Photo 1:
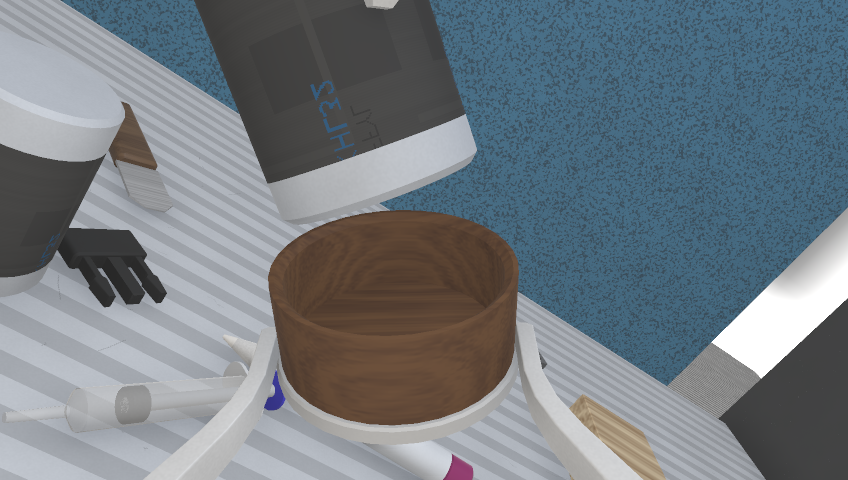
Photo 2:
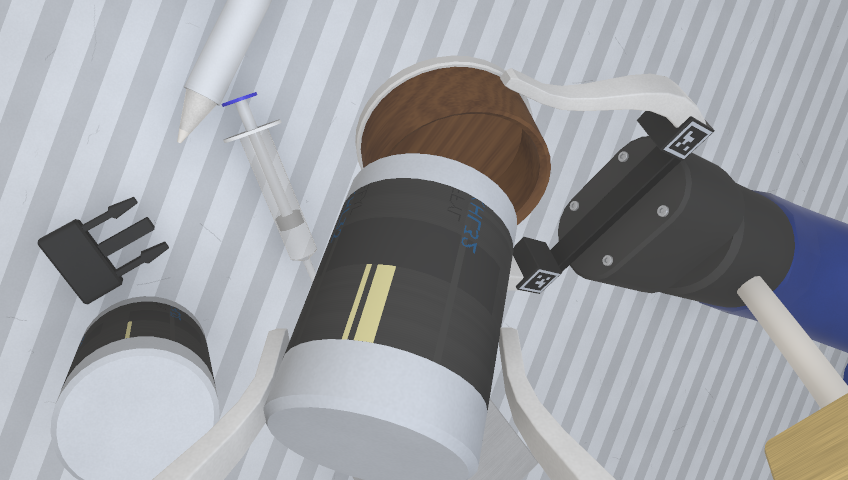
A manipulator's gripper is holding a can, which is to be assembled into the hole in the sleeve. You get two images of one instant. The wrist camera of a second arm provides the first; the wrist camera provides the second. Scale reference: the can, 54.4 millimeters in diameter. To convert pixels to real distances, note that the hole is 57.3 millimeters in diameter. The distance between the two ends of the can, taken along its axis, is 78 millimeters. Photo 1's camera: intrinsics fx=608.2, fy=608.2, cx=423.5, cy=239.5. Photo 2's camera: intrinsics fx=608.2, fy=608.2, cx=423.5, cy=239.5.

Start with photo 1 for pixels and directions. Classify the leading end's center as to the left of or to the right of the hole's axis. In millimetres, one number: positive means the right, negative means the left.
-2
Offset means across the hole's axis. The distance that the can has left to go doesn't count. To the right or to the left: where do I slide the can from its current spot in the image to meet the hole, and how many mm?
To the right, 2 mm
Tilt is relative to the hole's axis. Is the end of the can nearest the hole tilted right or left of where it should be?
right
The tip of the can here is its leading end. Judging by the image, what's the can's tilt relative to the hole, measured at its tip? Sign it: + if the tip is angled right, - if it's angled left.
16°
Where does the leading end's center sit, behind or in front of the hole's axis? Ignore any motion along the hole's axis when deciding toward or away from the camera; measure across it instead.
Behind
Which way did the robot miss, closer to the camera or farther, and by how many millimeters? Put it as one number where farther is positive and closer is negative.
+14 mm
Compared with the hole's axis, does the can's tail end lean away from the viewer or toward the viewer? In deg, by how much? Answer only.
Away, 17°
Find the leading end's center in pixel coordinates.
(382, 189)
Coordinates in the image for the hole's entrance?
(394, 263)
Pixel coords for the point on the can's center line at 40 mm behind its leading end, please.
(328, 41)
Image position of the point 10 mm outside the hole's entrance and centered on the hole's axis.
(392, 229)
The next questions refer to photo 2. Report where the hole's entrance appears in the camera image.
(461, 187)
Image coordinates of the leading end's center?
(432, 211)
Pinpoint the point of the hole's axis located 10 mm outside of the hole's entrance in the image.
(467, 206)
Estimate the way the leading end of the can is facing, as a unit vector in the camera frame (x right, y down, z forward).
[0.21, -0.78, 0.59]
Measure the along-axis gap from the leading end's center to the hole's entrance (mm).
15 mm
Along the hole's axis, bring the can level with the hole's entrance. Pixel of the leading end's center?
(424, 181)
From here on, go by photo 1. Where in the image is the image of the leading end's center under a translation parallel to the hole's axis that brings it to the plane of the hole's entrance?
(385, 239)
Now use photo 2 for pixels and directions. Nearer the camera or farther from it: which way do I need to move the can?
Farther from it.
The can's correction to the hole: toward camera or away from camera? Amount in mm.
Away from camera, 8 mm.
